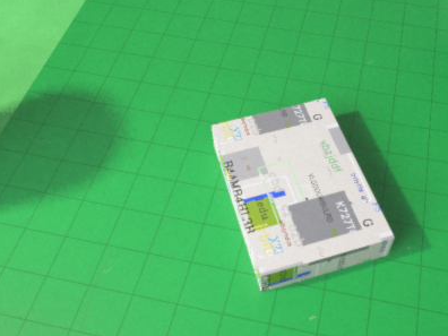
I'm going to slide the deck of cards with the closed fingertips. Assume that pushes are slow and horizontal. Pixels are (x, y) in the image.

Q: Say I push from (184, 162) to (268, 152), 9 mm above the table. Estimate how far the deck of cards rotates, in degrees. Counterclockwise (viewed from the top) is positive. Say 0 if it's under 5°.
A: -26
